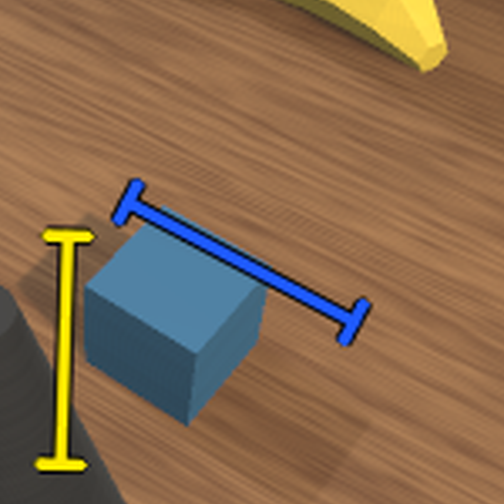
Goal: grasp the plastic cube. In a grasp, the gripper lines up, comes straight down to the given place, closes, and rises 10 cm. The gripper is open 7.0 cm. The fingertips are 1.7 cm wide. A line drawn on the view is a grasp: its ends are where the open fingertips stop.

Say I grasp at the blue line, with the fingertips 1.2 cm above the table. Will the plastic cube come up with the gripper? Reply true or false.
false
